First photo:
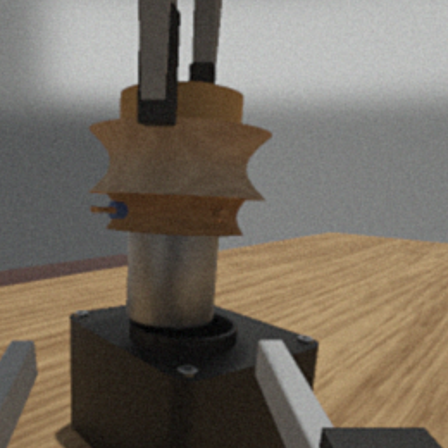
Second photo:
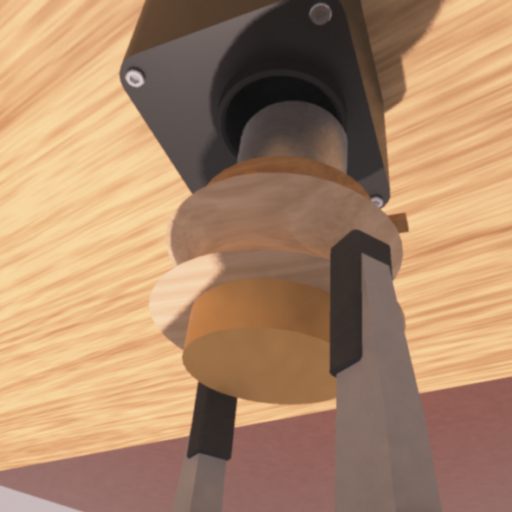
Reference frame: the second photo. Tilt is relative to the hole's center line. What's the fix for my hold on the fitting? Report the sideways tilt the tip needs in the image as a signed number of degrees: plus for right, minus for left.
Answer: -1.6°

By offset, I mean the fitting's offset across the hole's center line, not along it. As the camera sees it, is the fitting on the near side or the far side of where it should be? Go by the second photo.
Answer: the far side

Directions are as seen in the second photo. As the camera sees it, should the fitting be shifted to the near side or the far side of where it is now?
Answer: the near side

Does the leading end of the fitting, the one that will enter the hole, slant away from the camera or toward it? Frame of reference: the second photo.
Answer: toward

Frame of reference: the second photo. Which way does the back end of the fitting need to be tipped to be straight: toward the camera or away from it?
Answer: The back end needs to be tipped toward the camera.

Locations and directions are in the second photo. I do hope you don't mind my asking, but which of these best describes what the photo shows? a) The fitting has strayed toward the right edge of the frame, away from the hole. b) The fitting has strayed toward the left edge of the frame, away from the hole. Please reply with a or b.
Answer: a
